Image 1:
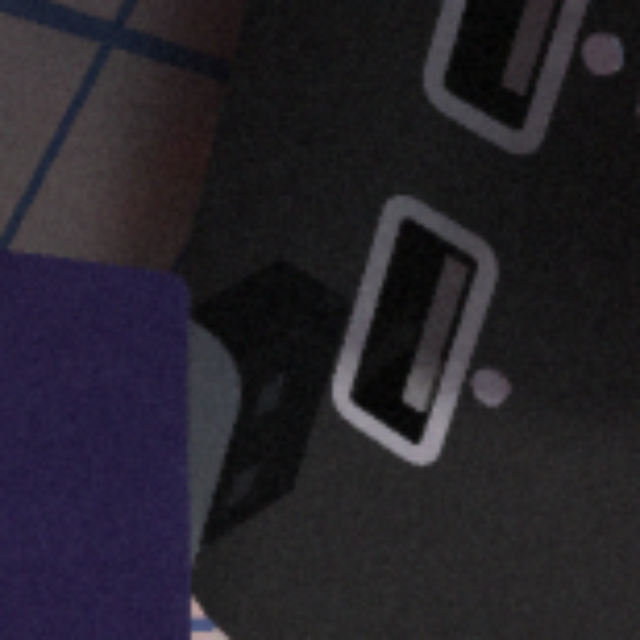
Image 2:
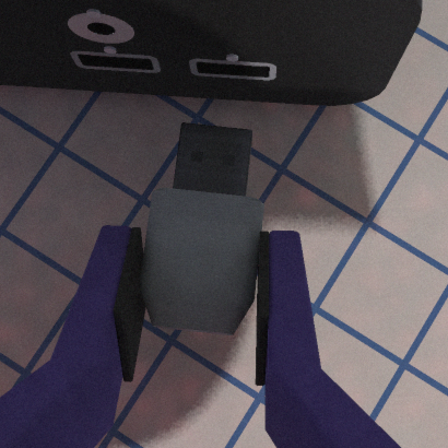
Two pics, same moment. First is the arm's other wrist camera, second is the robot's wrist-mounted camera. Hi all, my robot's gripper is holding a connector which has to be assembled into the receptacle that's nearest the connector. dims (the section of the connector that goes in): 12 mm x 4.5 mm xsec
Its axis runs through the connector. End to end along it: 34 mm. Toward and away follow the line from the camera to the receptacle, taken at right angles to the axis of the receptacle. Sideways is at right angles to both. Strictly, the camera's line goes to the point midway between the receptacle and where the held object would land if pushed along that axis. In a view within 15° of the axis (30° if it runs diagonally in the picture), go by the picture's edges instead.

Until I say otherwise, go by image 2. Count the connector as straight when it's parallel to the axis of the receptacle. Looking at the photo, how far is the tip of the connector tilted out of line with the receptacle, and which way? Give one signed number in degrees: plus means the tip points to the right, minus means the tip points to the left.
2°
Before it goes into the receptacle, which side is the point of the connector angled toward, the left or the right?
It's angled toward the right.
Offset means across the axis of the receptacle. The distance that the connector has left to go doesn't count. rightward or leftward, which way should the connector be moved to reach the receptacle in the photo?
rightward
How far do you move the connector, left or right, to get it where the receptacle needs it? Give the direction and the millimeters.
2 mm right
